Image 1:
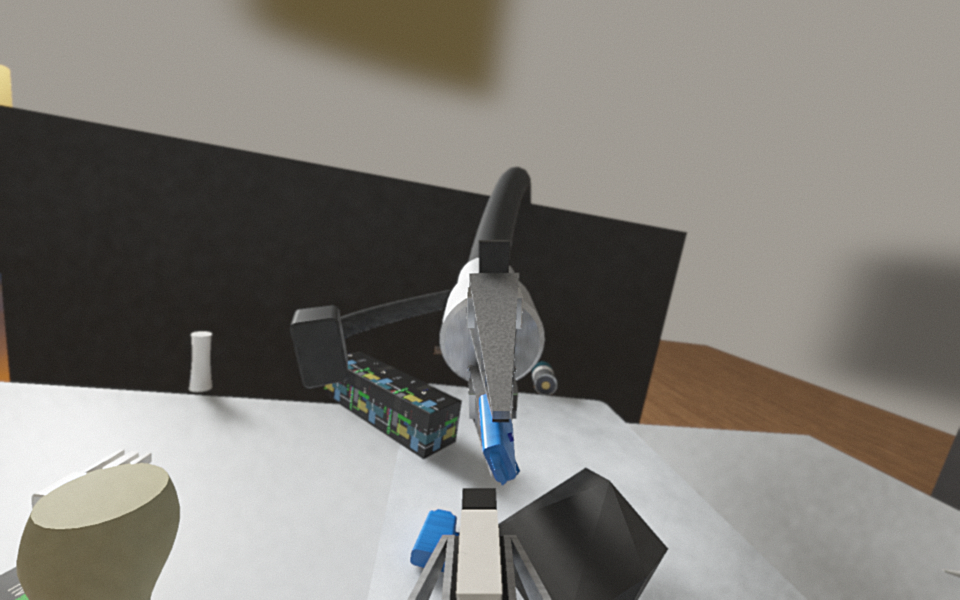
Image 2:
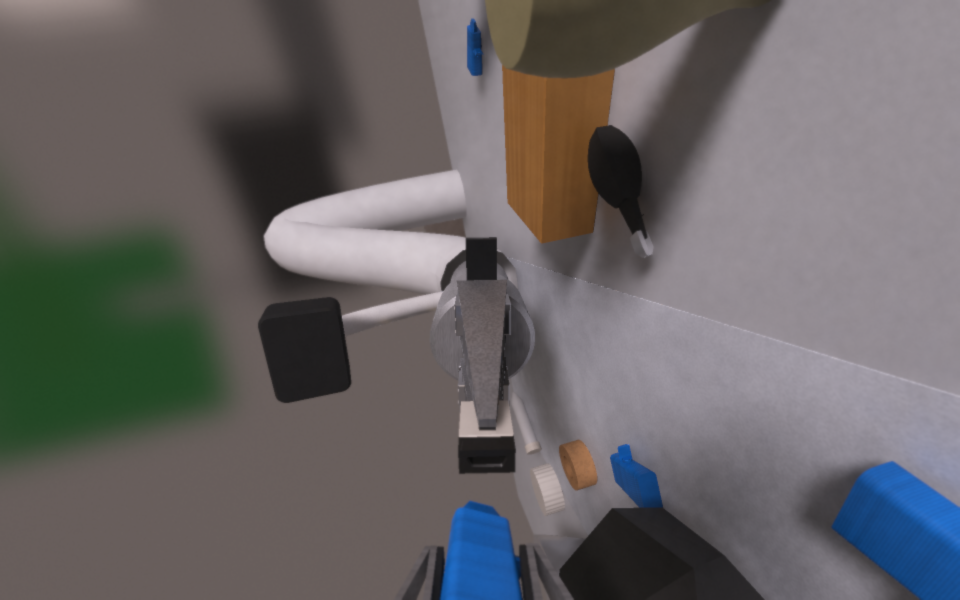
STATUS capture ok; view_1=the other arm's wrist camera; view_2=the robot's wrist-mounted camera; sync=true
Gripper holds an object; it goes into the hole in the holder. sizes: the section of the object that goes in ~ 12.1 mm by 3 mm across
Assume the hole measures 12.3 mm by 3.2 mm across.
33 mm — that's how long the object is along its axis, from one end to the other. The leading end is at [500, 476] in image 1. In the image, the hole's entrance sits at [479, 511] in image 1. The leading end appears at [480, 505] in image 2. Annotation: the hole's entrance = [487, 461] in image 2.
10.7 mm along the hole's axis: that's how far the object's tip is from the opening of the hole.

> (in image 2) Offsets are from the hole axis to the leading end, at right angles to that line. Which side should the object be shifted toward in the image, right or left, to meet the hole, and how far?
Right, 2.6 mm
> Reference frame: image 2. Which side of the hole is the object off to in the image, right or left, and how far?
Left, 2.6 mm
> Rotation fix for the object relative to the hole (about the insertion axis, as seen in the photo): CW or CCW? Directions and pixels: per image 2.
CCW
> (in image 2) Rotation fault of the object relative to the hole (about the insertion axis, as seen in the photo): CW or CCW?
CW
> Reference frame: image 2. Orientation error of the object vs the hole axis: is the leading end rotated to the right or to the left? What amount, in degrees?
0°
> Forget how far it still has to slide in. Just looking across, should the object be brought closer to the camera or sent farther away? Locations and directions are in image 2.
closer
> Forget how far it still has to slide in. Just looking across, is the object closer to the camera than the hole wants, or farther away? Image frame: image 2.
farther away
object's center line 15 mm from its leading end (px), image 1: [498, 443]
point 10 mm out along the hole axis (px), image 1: [479, 484]
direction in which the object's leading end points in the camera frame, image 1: [0.00, 0.36, -0.93]
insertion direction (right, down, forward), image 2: [-0.01, -0.34, 0.94]
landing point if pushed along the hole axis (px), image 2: [479, 478]
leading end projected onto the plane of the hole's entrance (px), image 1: [502, 505]
